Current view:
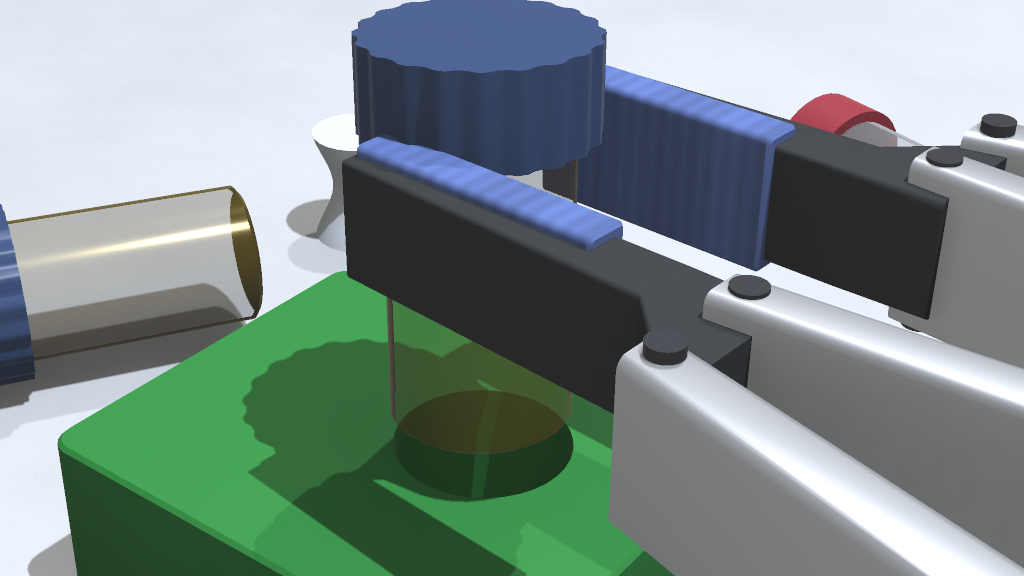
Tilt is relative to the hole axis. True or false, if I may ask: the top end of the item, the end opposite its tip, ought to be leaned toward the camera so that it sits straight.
True
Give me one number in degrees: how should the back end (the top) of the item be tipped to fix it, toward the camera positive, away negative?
+4.2°
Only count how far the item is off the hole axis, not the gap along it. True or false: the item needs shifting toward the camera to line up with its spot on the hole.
False
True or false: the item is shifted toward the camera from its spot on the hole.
True
